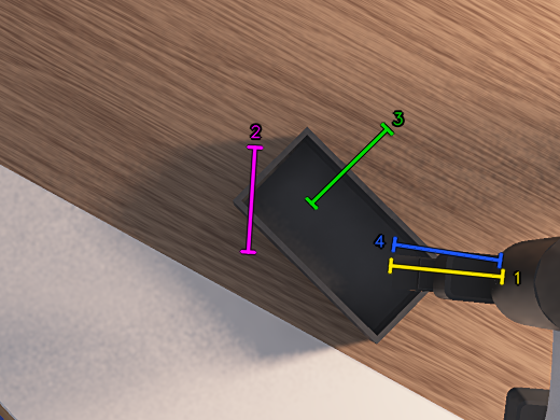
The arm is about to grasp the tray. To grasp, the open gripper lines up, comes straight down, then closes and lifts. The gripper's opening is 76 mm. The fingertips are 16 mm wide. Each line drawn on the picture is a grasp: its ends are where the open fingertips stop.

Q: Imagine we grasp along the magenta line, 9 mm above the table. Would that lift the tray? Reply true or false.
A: false
